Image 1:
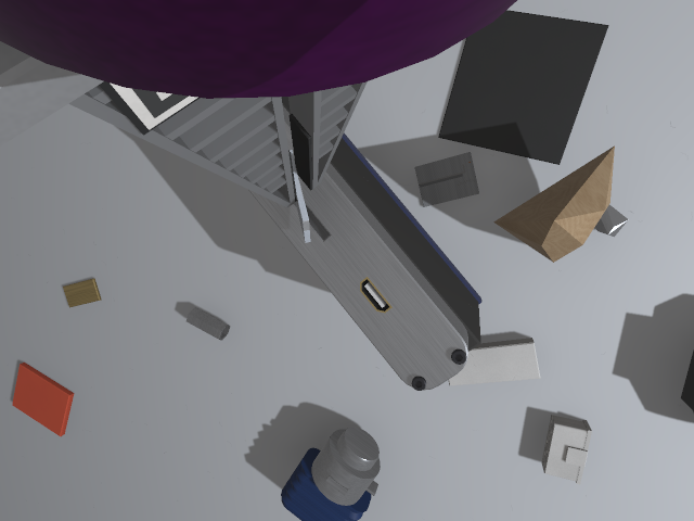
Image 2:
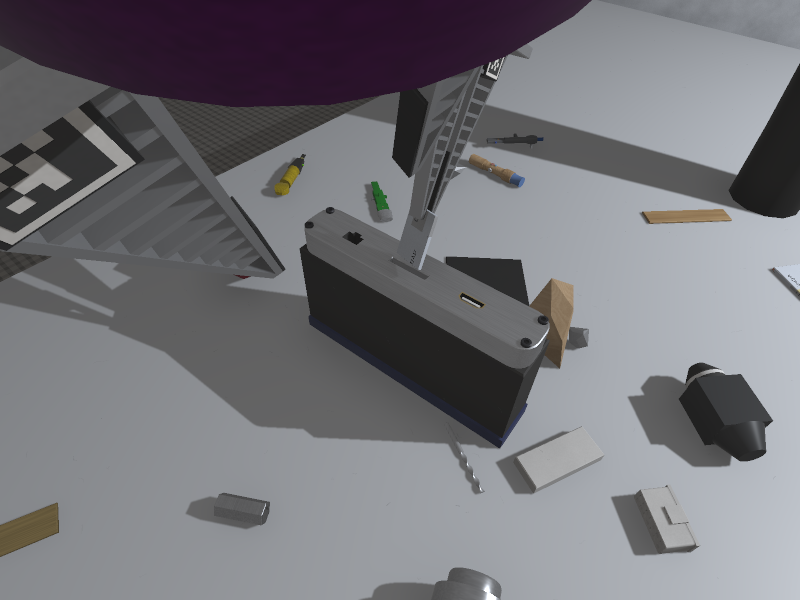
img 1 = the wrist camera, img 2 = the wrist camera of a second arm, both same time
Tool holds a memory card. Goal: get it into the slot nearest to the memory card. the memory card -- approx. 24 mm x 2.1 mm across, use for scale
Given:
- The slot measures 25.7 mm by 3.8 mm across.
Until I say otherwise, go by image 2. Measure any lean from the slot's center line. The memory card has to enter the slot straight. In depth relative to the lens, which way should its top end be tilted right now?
Toward the lens
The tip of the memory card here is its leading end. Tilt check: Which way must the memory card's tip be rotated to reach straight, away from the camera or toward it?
The tip must be rotated 24° away from the camera.
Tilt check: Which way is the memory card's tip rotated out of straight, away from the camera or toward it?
The tip is rotated 24° toward the camera.
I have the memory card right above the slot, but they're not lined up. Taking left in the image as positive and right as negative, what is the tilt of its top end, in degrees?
-14°
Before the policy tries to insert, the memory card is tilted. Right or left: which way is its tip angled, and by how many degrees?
Left, 14 degrees
